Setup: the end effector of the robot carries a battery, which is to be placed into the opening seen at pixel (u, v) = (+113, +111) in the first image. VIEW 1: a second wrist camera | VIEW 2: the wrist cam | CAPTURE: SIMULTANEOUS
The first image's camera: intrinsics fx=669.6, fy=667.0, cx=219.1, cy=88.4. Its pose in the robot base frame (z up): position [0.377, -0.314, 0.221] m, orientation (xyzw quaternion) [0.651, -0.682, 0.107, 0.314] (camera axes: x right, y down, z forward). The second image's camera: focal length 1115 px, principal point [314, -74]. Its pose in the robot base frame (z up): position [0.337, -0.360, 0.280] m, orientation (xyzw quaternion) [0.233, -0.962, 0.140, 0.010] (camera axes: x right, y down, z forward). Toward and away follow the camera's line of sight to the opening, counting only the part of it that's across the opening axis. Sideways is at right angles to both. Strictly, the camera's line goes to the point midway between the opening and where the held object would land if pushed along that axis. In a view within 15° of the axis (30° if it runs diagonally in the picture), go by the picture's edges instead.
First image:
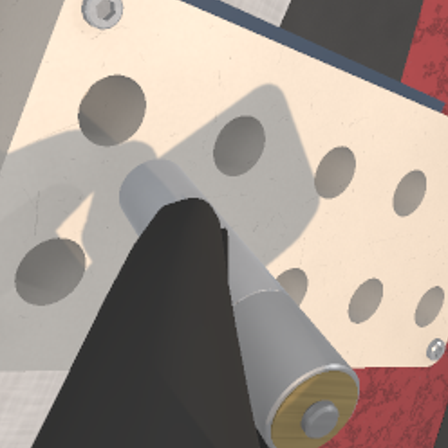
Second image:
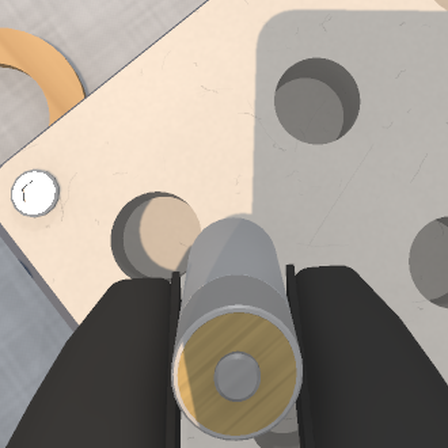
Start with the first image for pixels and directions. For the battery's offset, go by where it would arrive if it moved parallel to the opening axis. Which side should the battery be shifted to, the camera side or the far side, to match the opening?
The camera side, 8 mm.

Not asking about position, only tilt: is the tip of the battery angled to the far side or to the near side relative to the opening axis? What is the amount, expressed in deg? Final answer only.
Far side, 4°

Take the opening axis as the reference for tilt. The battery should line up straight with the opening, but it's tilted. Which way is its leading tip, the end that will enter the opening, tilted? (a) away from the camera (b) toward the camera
a

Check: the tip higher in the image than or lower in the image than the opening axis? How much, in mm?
Lower, 6 mm

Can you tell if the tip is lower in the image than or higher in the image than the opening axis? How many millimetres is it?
Lower, 6 mm

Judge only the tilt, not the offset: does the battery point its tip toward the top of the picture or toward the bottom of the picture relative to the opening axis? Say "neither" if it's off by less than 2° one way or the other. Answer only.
Up

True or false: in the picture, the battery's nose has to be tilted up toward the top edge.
False
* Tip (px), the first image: [152, 189]
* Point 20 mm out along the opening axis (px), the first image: [181, 155]
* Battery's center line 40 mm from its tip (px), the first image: [293, 383]
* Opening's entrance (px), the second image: [156, 237]
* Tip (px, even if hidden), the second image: [232, 262]
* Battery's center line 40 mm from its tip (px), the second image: [236, 359]
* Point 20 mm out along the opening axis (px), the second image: [146, 238]
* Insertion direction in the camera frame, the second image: [-0.09, 0.26, 0.96]
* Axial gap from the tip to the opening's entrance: 9 mm
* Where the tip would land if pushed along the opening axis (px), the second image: [231, 260]
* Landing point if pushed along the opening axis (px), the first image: [123, 167]

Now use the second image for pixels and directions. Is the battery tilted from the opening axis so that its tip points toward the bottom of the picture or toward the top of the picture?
Up

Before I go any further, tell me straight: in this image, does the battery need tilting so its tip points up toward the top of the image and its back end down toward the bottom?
No
